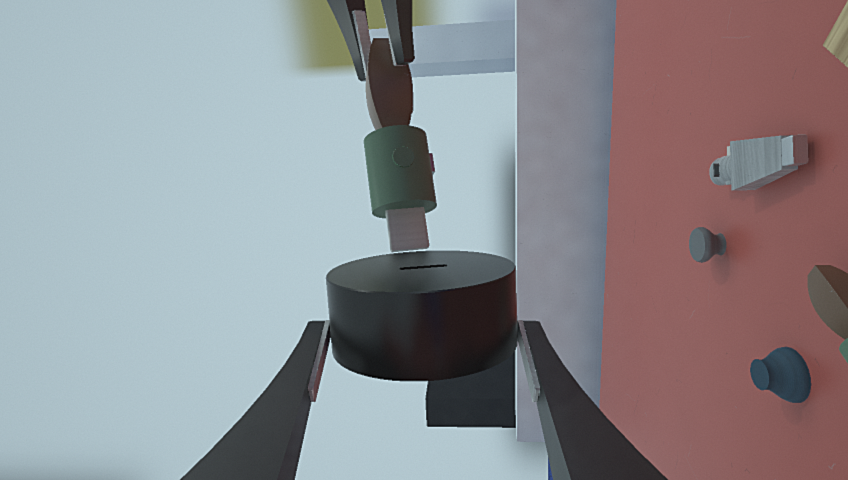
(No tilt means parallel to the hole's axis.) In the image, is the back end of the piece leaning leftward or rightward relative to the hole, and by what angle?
Leftward, 4.5°
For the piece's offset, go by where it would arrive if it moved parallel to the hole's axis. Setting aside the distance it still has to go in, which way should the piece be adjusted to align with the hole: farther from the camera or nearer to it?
Nearer
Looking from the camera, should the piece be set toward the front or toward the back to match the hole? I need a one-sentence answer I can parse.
It should be set toward the front.
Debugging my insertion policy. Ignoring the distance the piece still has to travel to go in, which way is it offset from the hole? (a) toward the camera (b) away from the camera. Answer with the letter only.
b
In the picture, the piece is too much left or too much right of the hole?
Too much left
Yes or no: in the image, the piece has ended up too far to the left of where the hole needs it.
Yes
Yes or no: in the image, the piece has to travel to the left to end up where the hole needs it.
No
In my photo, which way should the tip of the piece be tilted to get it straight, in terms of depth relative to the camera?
Away from the camera
